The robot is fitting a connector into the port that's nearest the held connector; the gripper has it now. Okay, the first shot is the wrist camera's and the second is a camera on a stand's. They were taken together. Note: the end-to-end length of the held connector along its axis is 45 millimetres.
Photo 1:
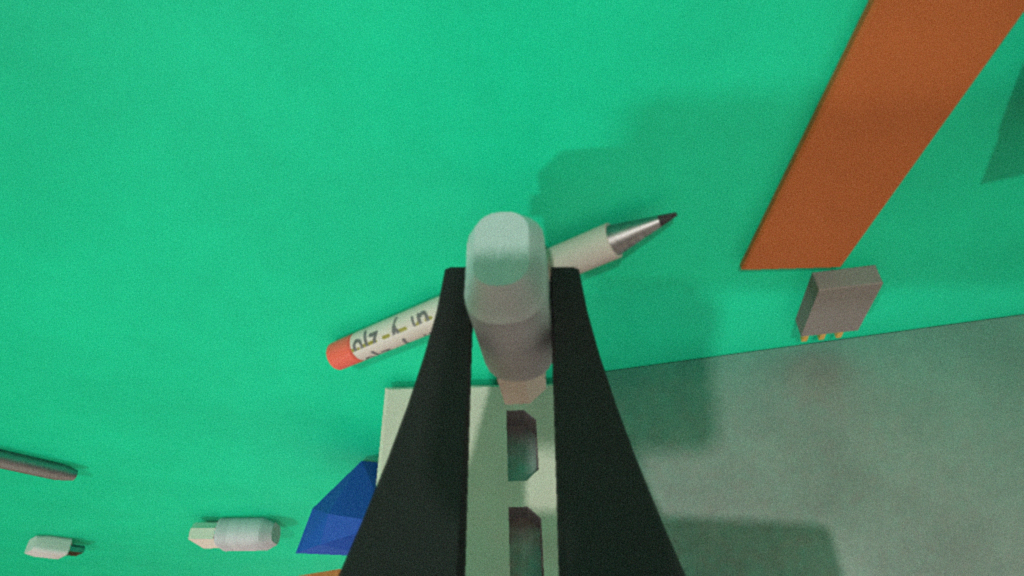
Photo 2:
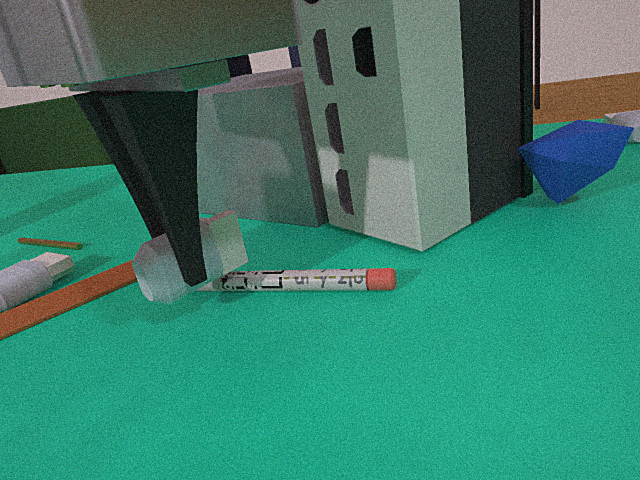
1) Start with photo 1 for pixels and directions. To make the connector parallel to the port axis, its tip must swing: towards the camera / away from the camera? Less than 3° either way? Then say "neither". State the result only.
neither

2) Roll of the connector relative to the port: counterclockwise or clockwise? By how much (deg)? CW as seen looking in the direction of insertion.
1° clockwise

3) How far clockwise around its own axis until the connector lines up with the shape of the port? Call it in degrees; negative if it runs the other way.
-1

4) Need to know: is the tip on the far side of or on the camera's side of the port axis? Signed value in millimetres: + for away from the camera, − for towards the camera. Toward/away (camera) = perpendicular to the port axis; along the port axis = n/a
-1.4

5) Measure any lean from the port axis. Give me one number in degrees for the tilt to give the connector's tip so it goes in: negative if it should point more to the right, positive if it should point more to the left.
+7°
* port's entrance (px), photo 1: (522, 444)
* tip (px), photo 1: (525, 358)
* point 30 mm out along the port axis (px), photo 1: (523, 408)
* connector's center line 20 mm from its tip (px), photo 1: (516, 316)
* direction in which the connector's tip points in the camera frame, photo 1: [0.12, 0.56, 0.82]
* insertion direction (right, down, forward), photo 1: [0.00, 0.56, 0.83]
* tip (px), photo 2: (236, 235)
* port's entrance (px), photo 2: (344, 191)
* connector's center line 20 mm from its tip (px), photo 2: (197, 254)
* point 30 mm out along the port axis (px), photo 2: (297, 211)
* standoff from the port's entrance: 63.6 mm
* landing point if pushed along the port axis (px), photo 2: (343, 189)
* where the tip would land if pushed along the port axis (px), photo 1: (522, 448)
